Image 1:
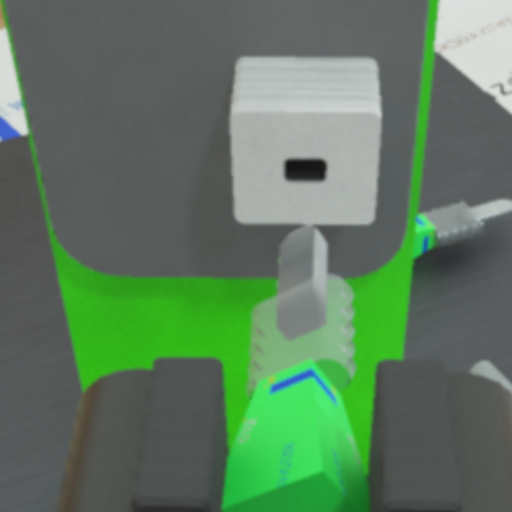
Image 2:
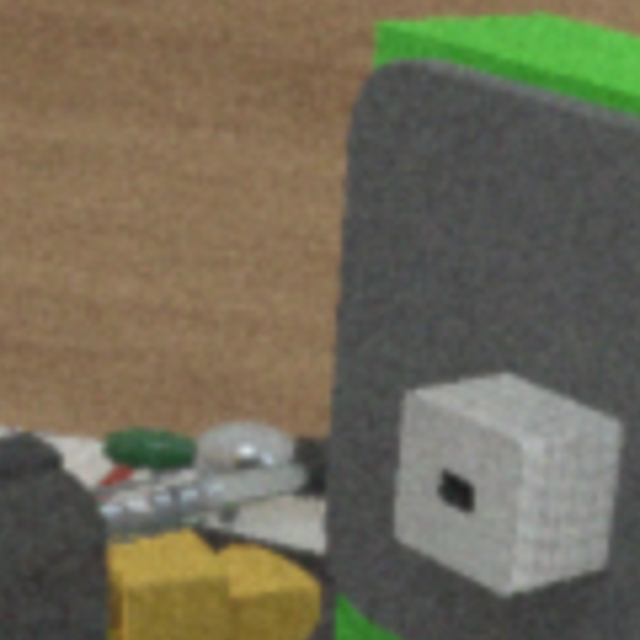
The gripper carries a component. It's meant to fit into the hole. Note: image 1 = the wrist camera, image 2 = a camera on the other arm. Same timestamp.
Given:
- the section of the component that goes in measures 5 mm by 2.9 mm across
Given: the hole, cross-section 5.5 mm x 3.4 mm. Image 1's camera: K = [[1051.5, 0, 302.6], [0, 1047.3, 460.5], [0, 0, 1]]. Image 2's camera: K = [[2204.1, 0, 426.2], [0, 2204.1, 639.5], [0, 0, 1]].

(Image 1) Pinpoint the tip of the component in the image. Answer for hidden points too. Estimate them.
(303, 233)
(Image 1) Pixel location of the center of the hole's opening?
(305, 170)
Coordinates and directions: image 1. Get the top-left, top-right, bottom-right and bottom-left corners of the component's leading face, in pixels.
(288, 233), (310, 223), (317, 233), (296, 243)
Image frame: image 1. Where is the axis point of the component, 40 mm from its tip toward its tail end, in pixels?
(297, 497)
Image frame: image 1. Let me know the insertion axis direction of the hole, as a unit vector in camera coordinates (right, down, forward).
[0.01, -0.75, 0.66]
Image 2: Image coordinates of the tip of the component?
(298, 477)
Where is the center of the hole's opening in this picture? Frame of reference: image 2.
(456, 492)
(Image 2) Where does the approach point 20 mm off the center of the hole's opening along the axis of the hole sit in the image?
(306, 525)
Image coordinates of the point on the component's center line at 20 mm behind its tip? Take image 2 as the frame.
(128, 512)
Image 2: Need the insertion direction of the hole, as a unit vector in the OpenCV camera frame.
[0.76, -0.21, 0.61]
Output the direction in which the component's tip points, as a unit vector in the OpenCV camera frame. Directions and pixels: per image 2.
[0.76, -0.21, 0.61]
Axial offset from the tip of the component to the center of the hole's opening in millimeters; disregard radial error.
21.4 mm
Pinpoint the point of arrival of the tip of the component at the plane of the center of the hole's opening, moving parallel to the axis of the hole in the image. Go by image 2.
(460, 443)
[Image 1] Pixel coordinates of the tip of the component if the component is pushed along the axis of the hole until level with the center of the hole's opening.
(305, 134)
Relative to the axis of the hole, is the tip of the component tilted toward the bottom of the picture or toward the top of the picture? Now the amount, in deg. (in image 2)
0 degrees
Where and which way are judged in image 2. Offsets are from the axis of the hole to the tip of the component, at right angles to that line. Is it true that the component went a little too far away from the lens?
No
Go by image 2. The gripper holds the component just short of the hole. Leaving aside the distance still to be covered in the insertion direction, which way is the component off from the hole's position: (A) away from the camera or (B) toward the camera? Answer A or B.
B
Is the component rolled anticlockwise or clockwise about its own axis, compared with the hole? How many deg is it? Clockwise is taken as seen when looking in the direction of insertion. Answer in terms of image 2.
anticlockwise, 31 degrees
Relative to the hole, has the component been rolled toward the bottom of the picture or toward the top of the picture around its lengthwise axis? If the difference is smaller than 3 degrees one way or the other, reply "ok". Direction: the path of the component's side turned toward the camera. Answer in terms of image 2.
up
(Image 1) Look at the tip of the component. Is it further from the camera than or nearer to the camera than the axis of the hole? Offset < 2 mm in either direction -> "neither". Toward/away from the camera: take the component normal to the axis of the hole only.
nearer
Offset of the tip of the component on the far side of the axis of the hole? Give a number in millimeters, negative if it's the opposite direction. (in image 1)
-5.5
